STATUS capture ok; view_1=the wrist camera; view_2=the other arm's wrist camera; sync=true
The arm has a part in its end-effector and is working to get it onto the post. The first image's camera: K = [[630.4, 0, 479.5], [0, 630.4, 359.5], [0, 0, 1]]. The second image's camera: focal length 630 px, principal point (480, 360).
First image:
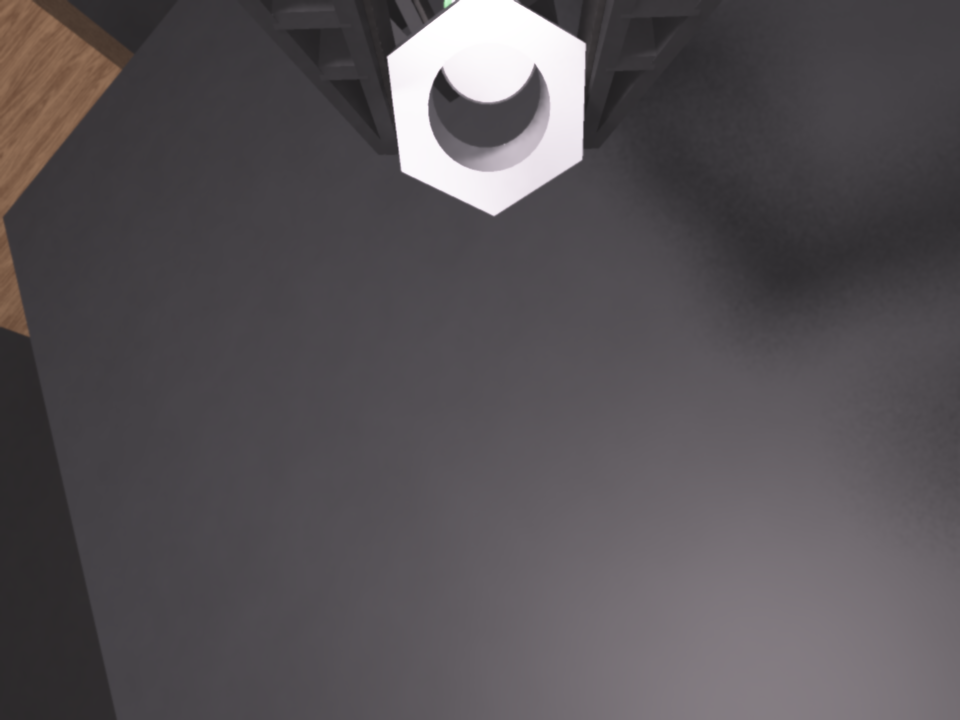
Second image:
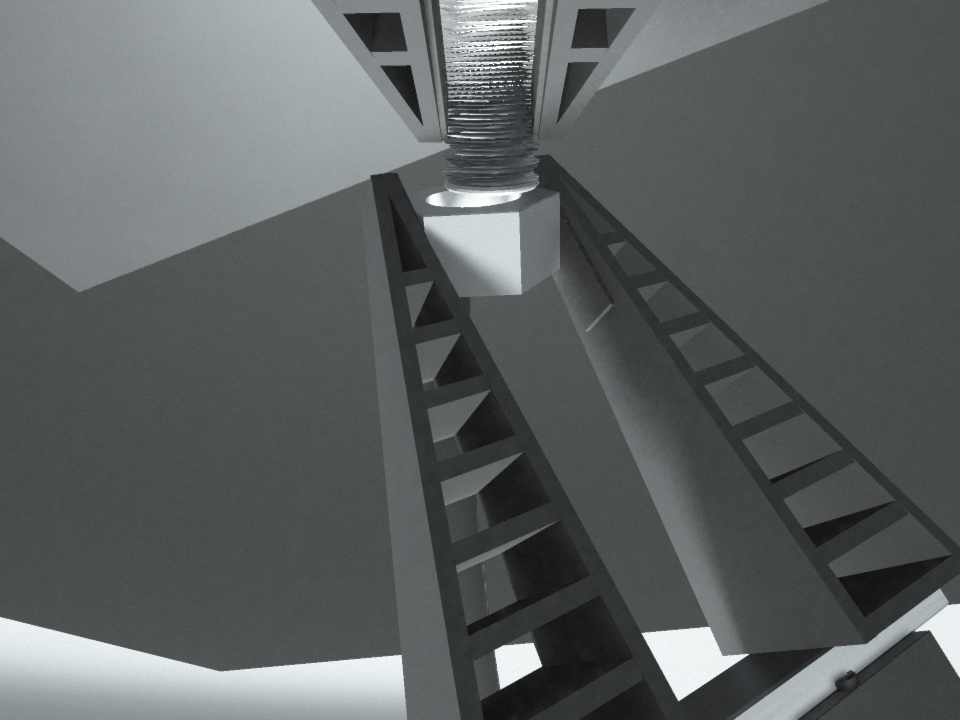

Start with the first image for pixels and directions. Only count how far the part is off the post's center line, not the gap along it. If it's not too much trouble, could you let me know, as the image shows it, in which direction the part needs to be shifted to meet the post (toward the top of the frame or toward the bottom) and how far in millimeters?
Toward the top of the frame, 6.7 mm

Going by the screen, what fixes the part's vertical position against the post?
Bring it higher

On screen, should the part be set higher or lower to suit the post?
higher
